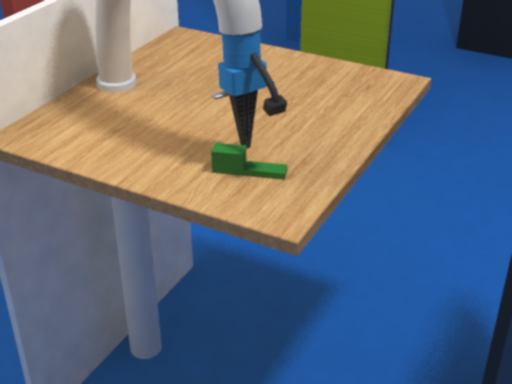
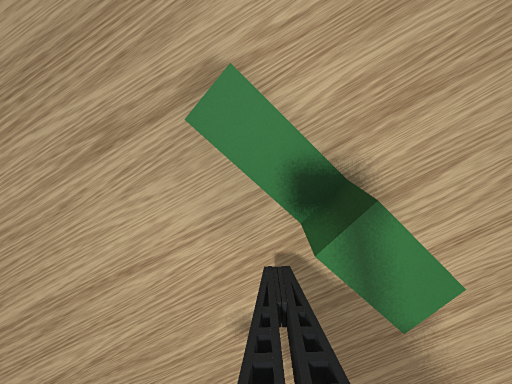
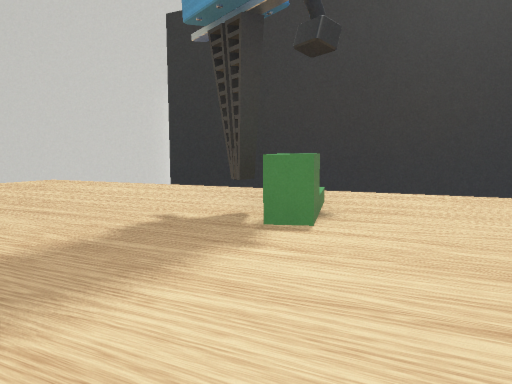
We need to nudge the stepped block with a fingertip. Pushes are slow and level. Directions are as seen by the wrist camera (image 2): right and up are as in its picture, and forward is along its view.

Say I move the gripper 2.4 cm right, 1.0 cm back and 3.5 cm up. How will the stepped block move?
It slides, and turns clockwise by about 25° (seen from above).
